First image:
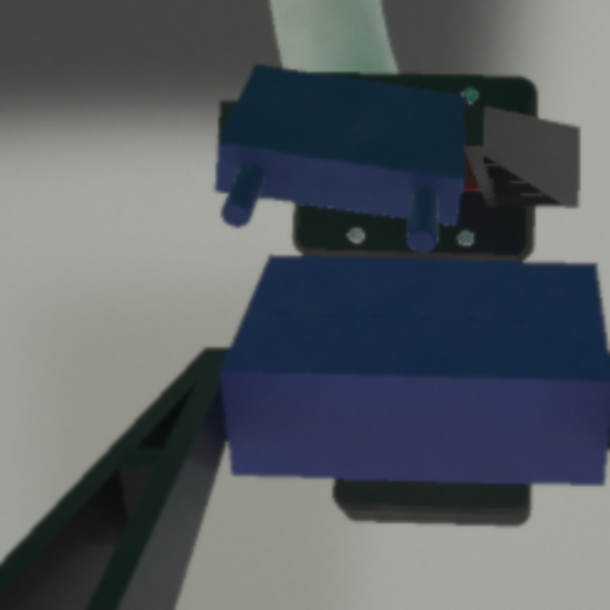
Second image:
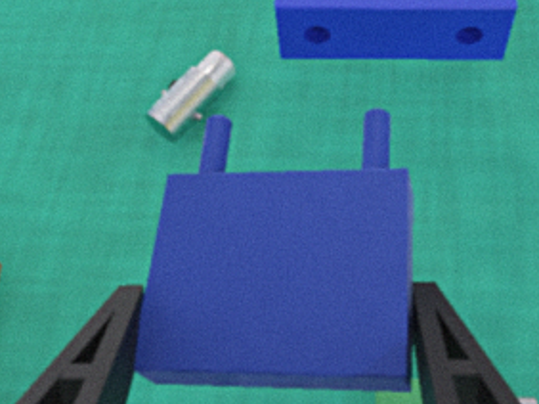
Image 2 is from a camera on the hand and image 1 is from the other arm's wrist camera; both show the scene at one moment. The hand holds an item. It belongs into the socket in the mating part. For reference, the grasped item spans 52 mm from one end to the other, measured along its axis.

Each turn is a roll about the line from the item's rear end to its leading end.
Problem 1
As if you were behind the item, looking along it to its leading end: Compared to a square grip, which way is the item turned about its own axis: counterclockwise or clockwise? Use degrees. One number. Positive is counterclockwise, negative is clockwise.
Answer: 10

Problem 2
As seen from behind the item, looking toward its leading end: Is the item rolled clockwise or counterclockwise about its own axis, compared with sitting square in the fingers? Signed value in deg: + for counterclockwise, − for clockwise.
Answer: 10

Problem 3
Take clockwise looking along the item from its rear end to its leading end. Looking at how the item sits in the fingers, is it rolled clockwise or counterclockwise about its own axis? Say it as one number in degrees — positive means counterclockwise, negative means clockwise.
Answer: 10

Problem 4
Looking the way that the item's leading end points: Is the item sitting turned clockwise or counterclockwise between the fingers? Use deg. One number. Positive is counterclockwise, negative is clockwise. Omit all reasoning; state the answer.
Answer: 10
